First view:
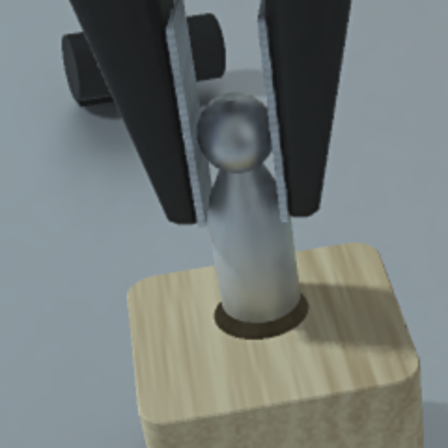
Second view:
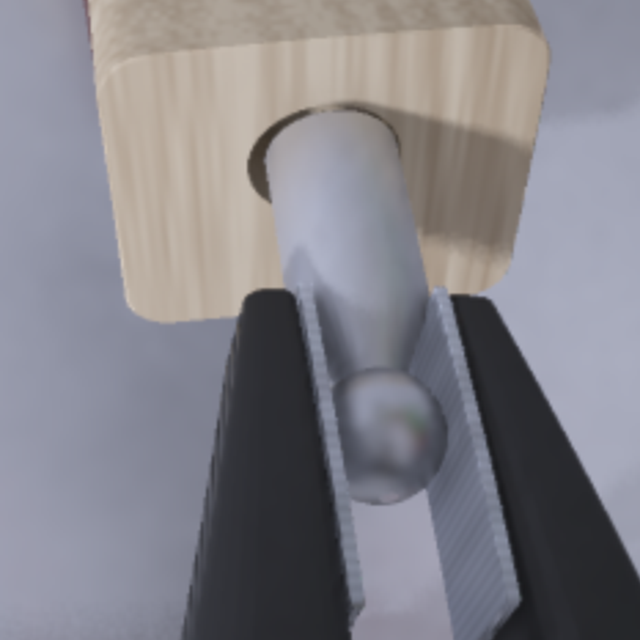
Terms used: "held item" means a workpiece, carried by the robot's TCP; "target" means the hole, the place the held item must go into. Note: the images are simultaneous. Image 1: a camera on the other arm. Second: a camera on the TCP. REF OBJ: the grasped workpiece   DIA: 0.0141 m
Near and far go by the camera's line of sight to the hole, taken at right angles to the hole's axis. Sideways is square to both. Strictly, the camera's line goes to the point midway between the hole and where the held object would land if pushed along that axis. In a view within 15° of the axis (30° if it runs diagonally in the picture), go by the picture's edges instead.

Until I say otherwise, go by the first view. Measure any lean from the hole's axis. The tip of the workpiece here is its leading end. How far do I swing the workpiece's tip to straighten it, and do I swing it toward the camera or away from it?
3.5°, toward the camera
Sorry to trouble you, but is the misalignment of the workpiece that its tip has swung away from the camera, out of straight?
Yes
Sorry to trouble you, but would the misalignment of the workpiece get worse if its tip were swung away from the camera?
Yes
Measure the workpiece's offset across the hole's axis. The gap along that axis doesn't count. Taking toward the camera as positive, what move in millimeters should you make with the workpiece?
2 mm
